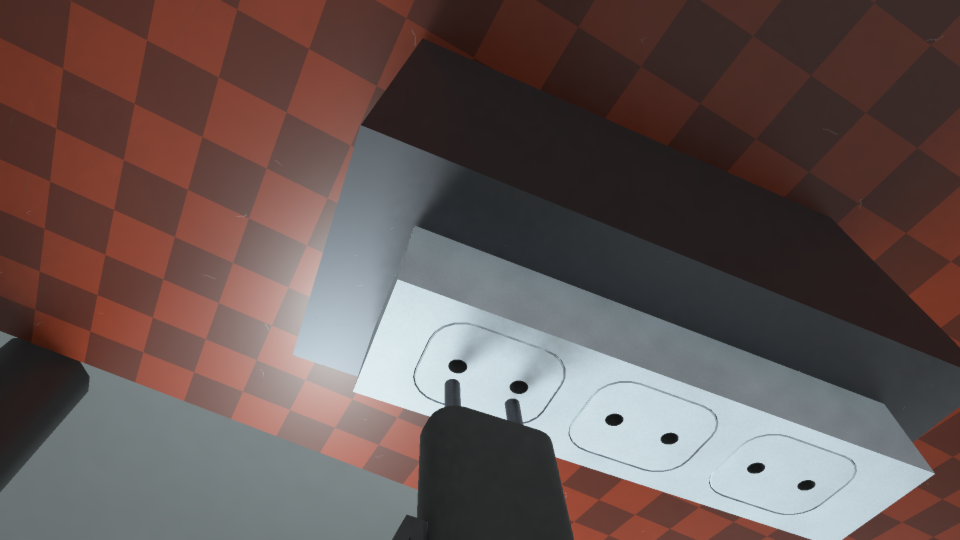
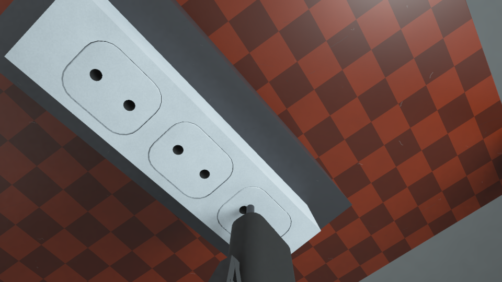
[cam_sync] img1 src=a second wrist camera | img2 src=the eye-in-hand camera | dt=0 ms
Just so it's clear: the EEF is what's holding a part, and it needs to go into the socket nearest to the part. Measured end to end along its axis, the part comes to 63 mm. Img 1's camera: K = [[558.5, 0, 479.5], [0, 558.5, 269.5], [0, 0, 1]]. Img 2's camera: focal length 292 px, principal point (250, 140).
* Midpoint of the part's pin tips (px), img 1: (482, 393)
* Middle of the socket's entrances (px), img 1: (488, 377)
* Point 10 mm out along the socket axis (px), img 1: (486, 403)
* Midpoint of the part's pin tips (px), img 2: (260, 219)
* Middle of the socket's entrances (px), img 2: (254, 220)
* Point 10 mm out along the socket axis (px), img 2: (257, 230)
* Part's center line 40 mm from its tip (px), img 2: (262, 273)
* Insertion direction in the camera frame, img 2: [-0.11, -0.33, 0.94]
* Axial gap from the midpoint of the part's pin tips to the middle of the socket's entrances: 3 mm
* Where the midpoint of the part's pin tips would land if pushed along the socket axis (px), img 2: (260, 215)
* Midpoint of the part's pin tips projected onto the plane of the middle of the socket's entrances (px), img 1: (483, 385)

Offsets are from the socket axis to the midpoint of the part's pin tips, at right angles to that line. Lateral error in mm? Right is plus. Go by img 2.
3 mm

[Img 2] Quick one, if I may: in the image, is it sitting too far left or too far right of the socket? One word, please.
right

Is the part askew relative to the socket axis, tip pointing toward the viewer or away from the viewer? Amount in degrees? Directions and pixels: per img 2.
Away, 1.7°

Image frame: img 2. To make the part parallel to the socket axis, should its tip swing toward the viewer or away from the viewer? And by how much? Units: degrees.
Toward, 1.7°

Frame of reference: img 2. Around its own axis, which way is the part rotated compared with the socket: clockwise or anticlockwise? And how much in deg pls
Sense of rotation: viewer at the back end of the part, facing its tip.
Clockwise, 3.5°

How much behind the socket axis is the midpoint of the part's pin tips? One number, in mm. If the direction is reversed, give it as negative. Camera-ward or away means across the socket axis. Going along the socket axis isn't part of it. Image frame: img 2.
-2

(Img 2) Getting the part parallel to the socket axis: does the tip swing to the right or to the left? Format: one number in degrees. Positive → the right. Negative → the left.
-7.4

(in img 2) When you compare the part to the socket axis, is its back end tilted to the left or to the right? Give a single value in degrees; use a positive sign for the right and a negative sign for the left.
-7.4

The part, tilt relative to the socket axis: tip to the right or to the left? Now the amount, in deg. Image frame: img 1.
Left, 6.7°

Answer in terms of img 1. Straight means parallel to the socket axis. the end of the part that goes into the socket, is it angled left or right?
left
